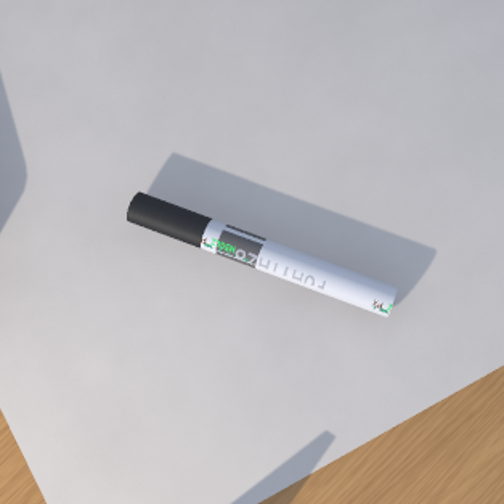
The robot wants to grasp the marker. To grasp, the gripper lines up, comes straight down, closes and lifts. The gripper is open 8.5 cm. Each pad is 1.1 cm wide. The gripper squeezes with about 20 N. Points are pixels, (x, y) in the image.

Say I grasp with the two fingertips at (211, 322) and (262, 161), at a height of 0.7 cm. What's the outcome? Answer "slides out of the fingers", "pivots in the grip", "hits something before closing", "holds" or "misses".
holds
